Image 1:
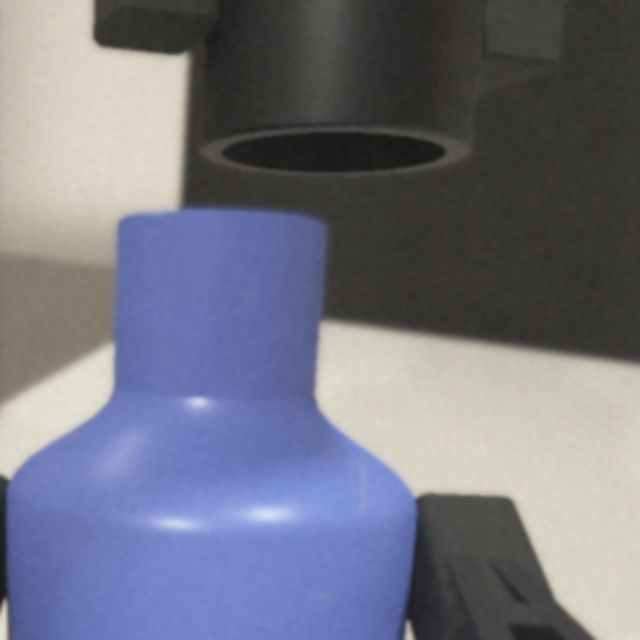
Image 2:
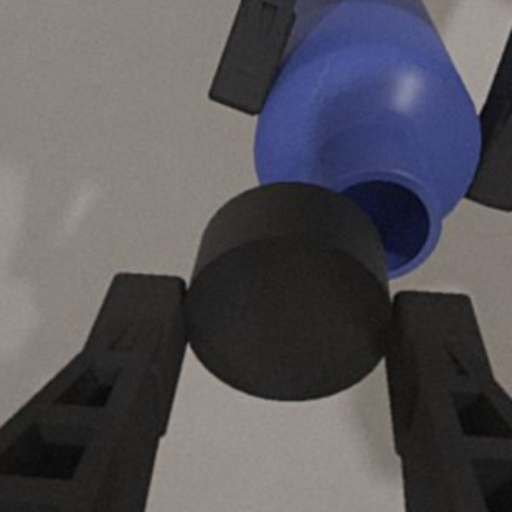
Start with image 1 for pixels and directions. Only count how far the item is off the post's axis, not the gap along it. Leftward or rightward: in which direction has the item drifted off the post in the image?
Rightward
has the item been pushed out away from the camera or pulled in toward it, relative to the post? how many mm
pushed out away from the camera, 6.1 mm
